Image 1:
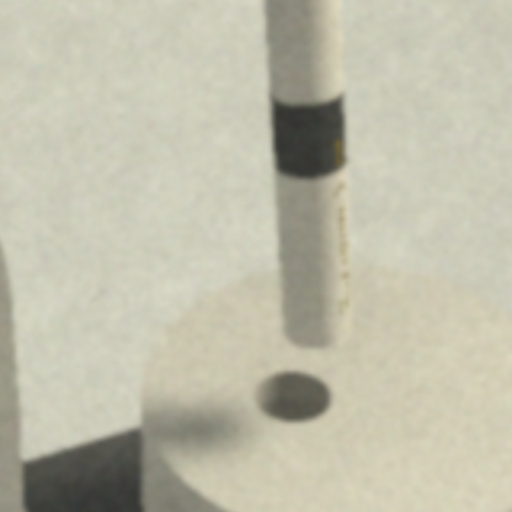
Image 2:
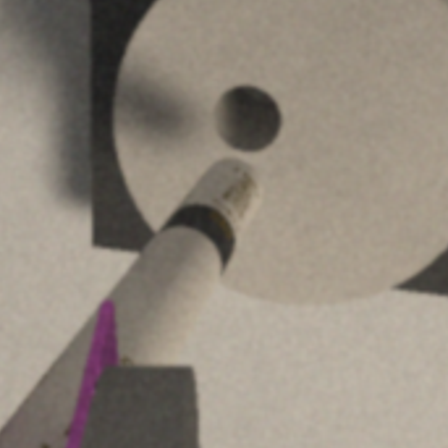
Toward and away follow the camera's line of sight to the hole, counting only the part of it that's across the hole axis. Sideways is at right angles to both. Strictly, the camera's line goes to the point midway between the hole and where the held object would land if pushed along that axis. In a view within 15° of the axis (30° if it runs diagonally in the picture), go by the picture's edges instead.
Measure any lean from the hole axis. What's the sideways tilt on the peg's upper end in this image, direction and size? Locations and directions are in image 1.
Left, 5°
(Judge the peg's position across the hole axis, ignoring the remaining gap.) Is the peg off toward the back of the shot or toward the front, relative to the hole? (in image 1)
Toward the front
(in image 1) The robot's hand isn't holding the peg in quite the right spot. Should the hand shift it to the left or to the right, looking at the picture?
It should shift it to the left.
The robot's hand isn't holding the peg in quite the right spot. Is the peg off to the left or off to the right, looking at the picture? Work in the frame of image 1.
It's off to the right.
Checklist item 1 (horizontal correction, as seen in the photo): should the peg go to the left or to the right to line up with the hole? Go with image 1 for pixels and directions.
Left
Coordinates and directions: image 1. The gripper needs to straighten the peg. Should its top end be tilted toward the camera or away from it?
toward
